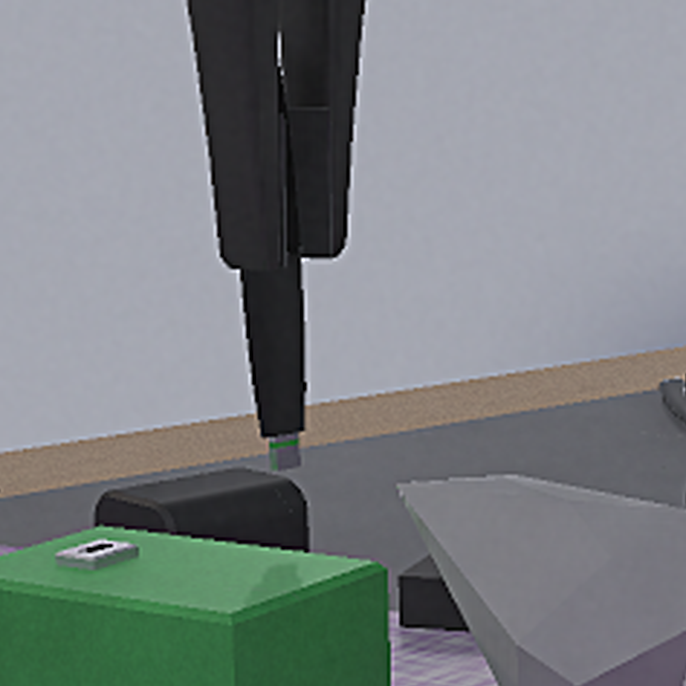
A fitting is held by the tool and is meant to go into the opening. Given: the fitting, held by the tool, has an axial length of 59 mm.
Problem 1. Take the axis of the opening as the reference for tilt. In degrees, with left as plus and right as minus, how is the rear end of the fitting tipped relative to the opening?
+2°
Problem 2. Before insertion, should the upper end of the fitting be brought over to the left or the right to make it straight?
right
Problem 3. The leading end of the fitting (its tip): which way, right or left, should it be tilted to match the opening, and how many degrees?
Left, 2°
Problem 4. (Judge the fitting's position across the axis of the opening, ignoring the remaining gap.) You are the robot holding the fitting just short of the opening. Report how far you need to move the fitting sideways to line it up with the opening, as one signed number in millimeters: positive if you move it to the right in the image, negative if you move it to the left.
-26.9 mm
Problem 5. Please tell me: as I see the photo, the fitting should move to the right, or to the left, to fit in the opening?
To the left
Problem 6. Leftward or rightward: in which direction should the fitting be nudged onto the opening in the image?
Leftward
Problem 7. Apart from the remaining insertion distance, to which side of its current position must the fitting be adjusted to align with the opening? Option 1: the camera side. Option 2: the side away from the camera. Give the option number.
1
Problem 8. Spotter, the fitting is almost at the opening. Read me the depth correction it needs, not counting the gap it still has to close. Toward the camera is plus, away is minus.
+10.1 mm
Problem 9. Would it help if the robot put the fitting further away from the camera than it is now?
No
